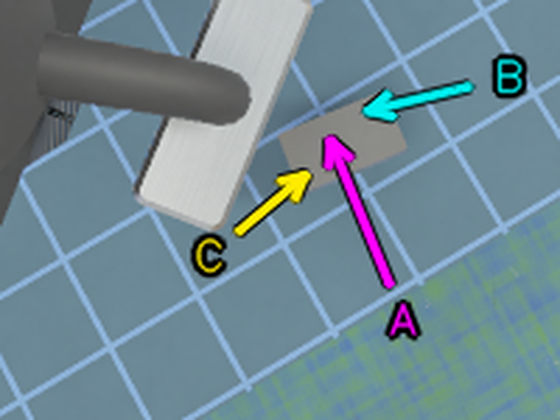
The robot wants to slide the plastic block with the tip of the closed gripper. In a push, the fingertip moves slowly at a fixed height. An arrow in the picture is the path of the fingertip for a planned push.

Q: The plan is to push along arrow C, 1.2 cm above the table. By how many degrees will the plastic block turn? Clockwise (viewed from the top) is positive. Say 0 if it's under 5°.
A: 0
